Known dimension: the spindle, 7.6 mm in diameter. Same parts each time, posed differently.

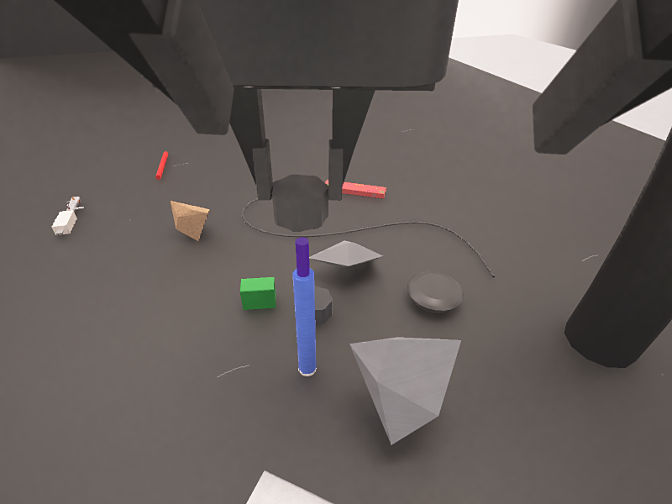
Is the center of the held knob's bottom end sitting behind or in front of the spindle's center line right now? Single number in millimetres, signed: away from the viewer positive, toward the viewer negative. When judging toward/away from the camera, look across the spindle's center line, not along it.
0

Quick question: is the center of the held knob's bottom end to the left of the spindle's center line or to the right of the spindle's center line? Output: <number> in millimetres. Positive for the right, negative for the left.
0

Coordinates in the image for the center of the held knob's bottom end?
[300, 216]

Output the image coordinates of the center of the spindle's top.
[302, 241]

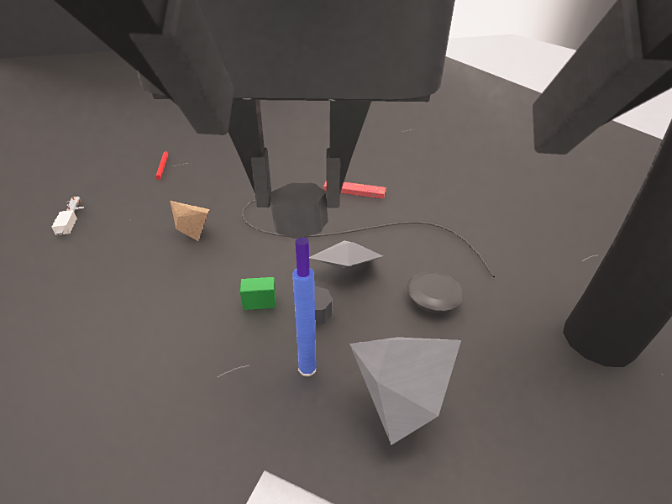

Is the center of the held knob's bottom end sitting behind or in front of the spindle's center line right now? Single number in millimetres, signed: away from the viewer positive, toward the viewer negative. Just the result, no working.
0

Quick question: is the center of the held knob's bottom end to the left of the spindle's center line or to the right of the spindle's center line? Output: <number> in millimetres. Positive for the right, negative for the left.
0

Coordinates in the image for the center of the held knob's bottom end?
[301, 223]

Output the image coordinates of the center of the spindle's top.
[302, 241]

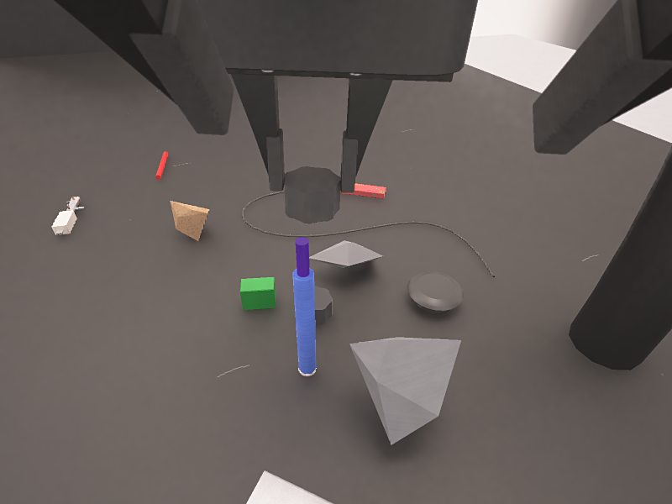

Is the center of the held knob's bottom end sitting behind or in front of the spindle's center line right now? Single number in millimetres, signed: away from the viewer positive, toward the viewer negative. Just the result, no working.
0

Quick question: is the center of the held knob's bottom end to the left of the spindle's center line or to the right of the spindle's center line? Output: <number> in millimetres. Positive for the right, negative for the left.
6

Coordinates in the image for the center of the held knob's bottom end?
[311, 209]

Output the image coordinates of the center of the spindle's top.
[302, 241]

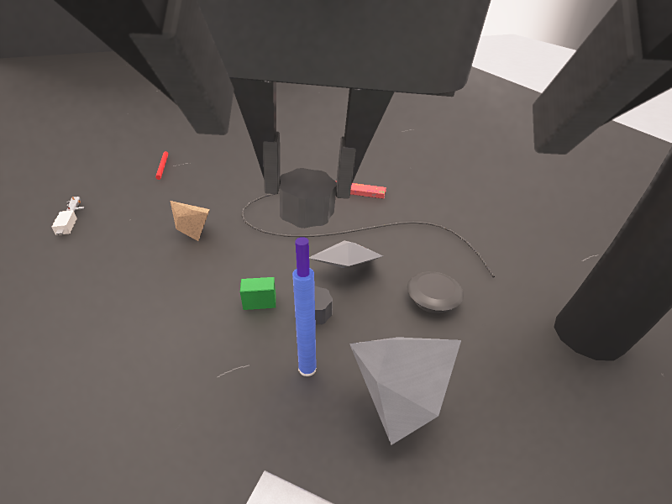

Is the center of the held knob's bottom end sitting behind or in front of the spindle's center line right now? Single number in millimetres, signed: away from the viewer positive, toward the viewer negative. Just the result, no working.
-1

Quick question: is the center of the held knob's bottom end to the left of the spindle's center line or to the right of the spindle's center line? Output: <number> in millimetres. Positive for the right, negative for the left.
3

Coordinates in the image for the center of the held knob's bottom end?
[306, 211]

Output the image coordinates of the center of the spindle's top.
[302, 241]

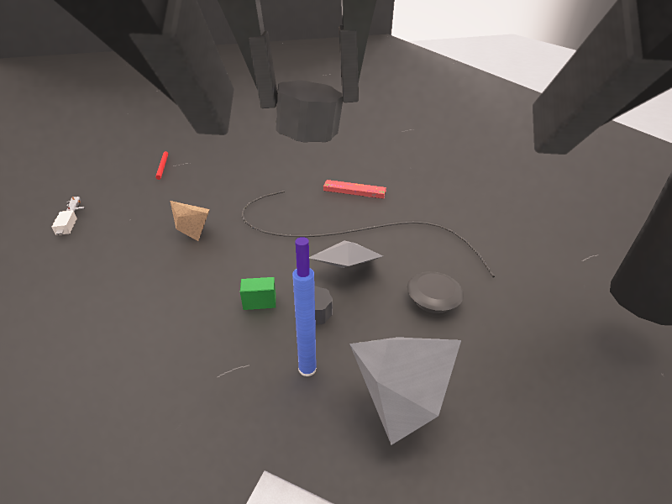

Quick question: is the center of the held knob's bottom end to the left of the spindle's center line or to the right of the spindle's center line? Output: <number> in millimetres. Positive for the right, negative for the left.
4

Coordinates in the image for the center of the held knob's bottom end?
[306, 129]

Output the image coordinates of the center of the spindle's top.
[302, 241]

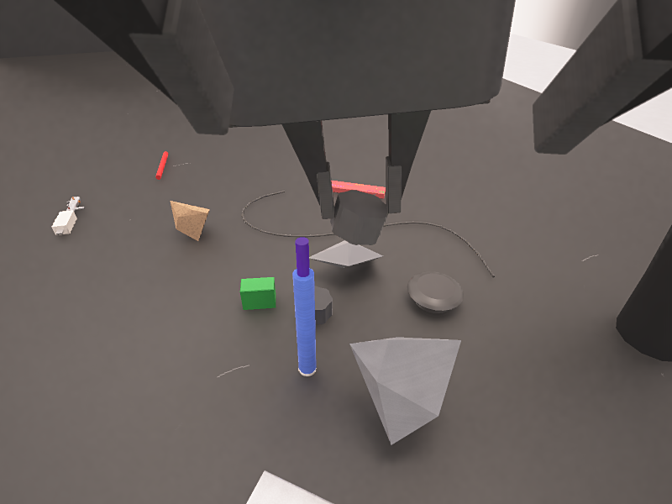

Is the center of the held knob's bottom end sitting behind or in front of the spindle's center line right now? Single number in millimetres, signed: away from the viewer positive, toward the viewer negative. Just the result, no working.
3

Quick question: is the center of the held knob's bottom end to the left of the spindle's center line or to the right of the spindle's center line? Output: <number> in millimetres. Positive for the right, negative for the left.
30

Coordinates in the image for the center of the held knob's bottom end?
[354, 230]

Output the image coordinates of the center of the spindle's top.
[302, 241]
